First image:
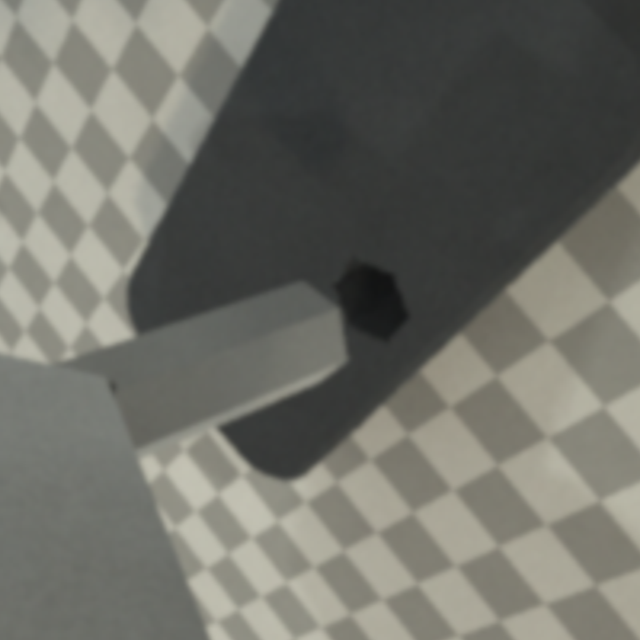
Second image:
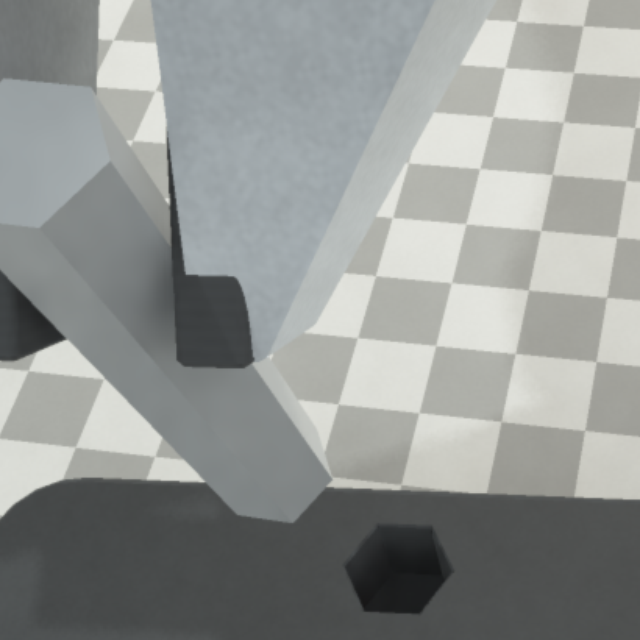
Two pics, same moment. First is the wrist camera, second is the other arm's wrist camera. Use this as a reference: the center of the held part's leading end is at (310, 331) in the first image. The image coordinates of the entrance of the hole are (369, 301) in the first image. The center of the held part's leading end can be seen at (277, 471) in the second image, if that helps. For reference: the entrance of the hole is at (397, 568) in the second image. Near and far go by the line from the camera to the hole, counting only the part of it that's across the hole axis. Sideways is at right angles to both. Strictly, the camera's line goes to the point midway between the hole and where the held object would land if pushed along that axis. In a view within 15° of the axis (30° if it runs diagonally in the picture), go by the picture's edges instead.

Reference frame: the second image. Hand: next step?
Swing the held part's rear end 6° right and 9° away from the camera, pivoting on its tip. Roll it 7° counterclockwise, as seen from its rear end. Move the held part 10 mm right and 5 mm toward the camera. Then slide it straight in.
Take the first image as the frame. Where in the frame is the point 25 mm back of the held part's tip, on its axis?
(150, 393)
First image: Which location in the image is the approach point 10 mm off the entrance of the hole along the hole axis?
(330, 329)
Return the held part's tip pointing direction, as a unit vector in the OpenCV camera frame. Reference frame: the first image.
[0.73, -0.24, 0.64]
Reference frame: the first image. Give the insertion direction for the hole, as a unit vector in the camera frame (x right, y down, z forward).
[0.62, -0.41, 0.67]
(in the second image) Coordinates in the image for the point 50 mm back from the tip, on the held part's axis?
(112, 264)
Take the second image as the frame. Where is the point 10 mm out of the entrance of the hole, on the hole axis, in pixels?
(386, 531)
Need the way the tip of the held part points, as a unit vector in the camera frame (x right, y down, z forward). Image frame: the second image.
[0.09, 0.39, 0.91]
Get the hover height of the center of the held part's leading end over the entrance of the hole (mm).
23 mm
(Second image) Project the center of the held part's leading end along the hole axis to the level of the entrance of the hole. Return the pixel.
(315, 562)
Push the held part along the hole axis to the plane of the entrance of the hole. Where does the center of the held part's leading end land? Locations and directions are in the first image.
(407, 261)
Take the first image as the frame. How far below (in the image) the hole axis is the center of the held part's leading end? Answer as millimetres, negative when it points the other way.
-1
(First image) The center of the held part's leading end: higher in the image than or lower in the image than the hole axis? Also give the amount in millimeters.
higher, 1 mm
